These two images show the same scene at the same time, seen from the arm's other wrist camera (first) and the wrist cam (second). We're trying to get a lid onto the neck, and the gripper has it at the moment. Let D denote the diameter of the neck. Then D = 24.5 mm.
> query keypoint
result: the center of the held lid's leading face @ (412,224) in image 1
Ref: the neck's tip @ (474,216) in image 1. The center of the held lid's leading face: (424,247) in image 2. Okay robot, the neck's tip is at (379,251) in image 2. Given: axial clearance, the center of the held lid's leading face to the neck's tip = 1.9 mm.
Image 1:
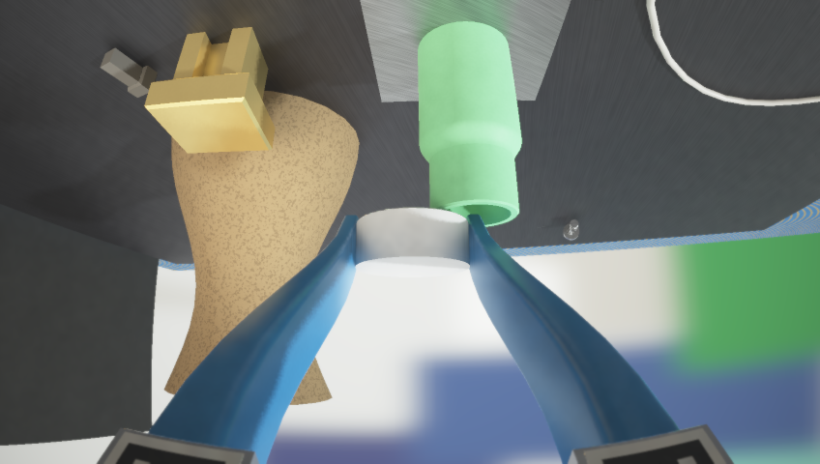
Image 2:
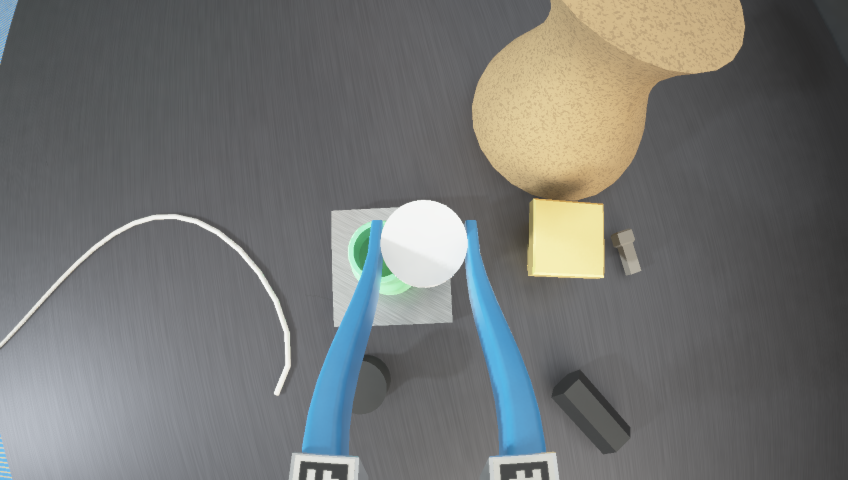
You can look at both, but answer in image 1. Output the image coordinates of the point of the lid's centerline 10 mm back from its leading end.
(412,260)
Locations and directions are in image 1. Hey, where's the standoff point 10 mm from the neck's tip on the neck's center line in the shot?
(476,251)
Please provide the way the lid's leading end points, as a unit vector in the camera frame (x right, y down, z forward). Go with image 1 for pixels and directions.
[-0.01, -0.97, 0.26]
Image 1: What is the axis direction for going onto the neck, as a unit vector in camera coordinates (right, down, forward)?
[-0.01, -0.97, 0.26]
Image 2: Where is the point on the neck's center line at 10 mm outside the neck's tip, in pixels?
(376,247)
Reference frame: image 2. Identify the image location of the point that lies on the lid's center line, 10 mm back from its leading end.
(424,243)
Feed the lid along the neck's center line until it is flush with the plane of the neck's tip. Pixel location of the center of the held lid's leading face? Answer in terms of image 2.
(424,248)
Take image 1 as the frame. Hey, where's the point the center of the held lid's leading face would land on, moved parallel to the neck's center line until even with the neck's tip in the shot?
(412,217)
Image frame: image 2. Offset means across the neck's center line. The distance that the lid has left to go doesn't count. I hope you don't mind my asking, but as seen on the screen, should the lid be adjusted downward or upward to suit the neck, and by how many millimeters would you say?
Downward, 1.3 mm
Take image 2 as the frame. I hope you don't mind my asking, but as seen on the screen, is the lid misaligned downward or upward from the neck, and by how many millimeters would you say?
Upward, 1.3 mm
